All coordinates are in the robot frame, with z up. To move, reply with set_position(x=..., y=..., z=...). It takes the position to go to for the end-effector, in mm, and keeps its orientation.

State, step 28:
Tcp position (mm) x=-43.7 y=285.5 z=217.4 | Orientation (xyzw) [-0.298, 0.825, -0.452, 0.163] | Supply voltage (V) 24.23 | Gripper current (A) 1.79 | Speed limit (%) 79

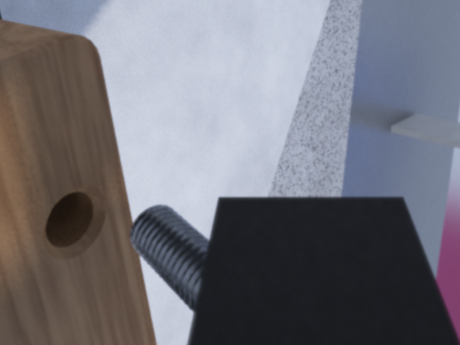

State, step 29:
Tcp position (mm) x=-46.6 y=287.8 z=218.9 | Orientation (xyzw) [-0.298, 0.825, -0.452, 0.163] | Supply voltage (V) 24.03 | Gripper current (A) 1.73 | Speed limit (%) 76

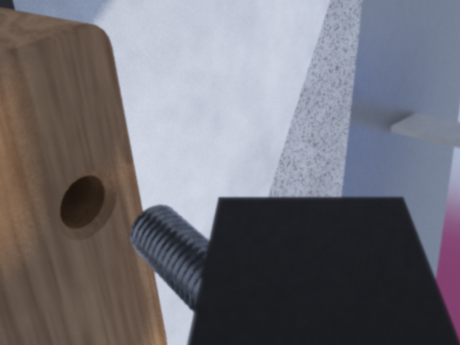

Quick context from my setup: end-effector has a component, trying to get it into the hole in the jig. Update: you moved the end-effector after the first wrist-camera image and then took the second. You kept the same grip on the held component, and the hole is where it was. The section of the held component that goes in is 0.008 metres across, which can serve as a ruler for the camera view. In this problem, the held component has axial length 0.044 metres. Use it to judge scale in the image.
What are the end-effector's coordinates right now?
x=-46.6 y=287.8 z=218.9
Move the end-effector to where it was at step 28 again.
set_position(x=-43.7, y=285.5, z=217.4)
